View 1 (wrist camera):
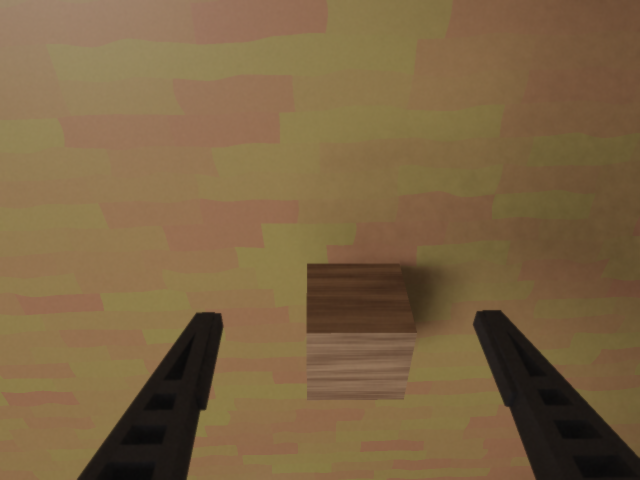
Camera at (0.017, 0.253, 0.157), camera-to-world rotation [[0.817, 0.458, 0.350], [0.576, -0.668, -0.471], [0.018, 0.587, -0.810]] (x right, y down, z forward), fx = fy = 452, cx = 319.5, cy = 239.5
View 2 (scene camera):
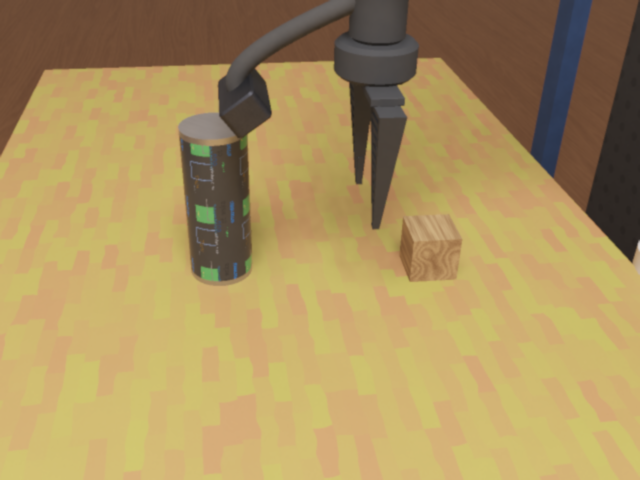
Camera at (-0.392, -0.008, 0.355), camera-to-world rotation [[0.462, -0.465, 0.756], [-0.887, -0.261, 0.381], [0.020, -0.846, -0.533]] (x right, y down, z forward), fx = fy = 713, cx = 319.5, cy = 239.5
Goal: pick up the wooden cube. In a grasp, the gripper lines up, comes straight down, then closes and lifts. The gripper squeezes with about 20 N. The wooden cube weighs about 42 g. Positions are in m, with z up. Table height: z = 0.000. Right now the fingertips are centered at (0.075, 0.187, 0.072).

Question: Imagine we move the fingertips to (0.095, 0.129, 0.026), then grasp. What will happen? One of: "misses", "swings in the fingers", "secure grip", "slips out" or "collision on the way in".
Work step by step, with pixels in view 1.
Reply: Open fingertips: (217, 337) and (375, 335)
Their height above the table: 0.026 m
Way in: a finger hits the wooden cube at (384, 361).
Answer: collision on the way in

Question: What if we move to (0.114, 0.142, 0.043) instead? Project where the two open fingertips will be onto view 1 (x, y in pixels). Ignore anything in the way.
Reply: (268, 372) and (438, 370)
